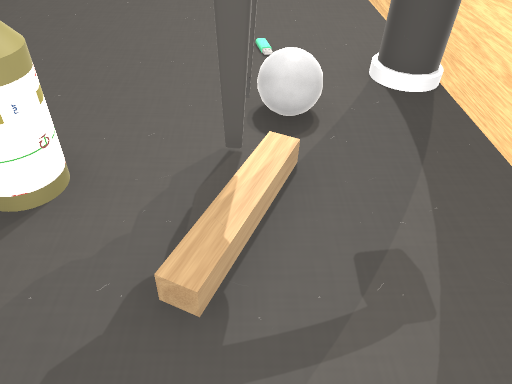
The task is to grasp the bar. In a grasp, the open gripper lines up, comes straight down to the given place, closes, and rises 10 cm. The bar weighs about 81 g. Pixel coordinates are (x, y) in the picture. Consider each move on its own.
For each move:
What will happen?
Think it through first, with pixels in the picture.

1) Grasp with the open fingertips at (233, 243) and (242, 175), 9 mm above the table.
Way in: a finger hits the bar at (241, 227).
Answer: A finger hits the bar on the way in.

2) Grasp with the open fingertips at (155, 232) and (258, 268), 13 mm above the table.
Way in: clear.
The fingers overlap it by 13 mm from their tips.
Width at the pads: 29 mm
Once gripped, the pads press on it head-on.
Weight: about 81 g
Center of mass: (241, 206), 50 mm horizontally from the middle of where it's gripped
The pads can hold that.
Answer: It's held firmly, and lifts cleanly.
